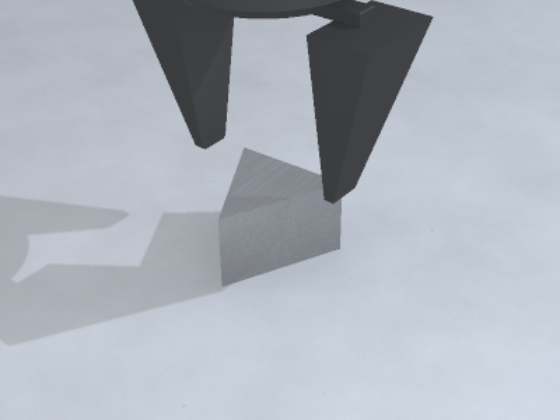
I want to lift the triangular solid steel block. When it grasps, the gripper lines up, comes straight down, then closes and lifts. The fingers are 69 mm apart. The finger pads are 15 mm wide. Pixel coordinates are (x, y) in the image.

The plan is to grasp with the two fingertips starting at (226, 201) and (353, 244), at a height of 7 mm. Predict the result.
It's held firmly, and lifts cleanly.
